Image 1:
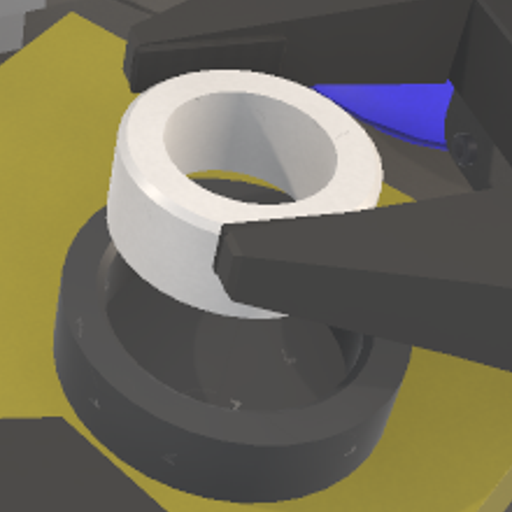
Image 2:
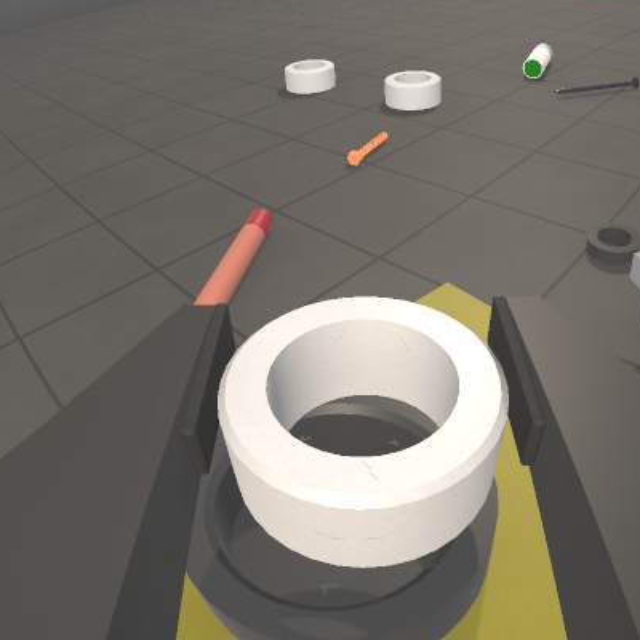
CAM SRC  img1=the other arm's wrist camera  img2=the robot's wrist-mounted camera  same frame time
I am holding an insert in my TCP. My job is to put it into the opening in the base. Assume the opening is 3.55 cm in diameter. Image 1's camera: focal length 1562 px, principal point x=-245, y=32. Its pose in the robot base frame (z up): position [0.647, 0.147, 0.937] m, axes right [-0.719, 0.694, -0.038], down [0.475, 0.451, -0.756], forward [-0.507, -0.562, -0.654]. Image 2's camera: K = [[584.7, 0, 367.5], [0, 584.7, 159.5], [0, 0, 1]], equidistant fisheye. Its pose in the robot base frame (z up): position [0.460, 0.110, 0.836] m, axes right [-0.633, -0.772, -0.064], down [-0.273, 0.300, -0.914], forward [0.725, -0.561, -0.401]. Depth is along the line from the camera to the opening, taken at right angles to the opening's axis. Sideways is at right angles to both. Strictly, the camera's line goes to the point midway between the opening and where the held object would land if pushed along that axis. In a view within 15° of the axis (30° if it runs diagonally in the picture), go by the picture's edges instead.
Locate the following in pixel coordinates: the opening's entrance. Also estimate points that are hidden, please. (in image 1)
x=233, y=300
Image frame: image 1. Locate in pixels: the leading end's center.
x=231, y=225
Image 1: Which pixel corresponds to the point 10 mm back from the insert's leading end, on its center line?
x=243, y=172
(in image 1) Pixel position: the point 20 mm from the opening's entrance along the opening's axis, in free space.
x=257, y=203
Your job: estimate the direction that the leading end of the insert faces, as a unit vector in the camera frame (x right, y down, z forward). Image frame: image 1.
[0.02, 0.79, 0.61]
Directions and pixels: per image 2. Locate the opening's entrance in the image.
x=331, y=495
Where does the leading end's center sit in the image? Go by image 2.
x=364, y=455
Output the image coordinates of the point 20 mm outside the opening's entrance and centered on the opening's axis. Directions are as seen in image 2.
x=314, y=407
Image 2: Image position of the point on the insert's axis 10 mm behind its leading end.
x=363, y=407
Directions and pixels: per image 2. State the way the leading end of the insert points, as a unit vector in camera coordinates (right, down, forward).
[0.01, 0.91, 0.42]
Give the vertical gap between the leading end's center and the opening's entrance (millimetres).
10 mm
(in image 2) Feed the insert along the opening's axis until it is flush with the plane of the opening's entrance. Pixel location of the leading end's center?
x=369, y=493
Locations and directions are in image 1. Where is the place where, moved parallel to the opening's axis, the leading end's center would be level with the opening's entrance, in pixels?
x=220, y=271
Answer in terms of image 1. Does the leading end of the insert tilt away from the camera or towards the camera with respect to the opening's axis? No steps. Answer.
towards
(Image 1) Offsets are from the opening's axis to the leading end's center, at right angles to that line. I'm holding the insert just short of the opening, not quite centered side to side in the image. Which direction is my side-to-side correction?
Rightward.
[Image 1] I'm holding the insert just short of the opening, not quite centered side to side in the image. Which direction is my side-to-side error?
Leftward.
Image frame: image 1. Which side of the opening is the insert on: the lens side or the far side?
the far side
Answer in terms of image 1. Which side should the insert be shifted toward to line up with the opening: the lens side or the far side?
the lens side
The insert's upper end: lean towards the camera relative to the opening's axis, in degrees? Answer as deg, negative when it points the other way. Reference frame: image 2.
1.4
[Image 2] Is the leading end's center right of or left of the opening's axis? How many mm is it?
right, 5 mm
